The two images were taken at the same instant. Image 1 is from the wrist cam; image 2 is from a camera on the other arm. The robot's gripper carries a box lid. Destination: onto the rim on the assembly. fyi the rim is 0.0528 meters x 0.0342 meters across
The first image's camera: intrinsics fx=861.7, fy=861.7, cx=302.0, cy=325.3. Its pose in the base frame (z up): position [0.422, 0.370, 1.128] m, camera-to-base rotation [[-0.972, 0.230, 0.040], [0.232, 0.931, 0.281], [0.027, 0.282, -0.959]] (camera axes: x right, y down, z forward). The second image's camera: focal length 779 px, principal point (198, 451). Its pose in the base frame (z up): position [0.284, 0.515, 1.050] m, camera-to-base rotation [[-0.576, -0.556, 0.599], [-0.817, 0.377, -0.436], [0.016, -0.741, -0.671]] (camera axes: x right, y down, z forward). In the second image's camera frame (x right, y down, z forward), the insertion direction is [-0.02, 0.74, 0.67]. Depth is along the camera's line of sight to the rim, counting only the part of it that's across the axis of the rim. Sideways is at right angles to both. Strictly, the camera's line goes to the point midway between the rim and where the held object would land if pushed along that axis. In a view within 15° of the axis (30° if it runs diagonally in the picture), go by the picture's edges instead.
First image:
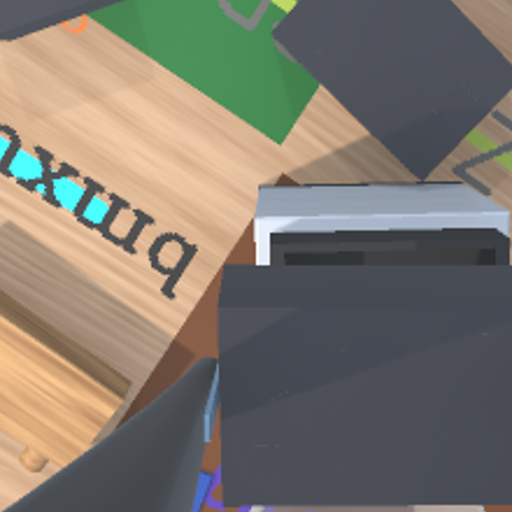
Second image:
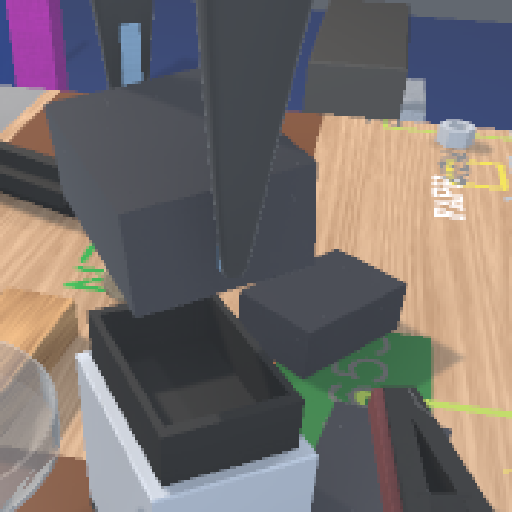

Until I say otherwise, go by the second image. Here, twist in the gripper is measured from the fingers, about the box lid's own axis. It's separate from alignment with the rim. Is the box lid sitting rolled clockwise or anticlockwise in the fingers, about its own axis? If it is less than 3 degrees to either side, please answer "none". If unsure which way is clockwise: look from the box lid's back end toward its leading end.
none

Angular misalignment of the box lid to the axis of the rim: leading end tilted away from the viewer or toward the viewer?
away

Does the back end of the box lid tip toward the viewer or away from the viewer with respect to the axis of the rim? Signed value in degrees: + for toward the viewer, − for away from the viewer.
2.6

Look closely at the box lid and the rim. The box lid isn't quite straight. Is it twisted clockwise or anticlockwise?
clockwise

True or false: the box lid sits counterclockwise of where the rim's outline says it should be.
False.

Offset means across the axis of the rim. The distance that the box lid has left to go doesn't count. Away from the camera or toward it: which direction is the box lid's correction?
Toward the camera.

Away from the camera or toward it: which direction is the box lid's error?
Away from the camera.

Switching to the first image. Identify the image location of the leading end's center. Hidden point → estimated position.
(373, 358)

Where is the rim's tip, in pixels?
(389, 316)

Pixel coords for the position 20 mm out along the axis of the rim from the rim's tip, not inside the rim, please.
(401, 343)

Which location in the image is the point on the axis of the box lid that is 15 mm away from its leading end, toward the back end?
(382, 393)

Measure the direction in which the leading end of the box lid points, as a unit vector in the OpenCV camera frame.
[-0.03, -0.39, 0.92]

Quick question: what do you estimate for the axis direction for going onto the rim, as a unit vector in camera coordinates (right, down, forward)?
[-0.03, -0.28, 0.96]

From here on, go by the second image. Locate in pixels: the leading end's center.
(177, 227)

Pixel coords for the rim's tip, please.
(188, 352)

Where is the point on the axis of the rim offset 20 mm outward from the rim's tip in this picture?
(189, 277)

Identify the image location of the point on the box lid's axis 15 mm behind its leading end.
(170, 161)

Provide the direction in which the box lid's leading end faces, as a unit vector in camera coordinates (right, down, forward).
[0.08, 0.71, 0.70]

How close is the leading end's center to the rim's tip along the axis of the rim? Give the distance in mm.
28.5 mm

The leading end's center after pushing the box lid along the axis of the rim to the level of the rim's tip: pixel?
(178, 337)

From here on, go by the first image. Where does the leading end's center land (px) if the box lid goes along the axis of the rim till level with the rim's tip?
(359, 317)
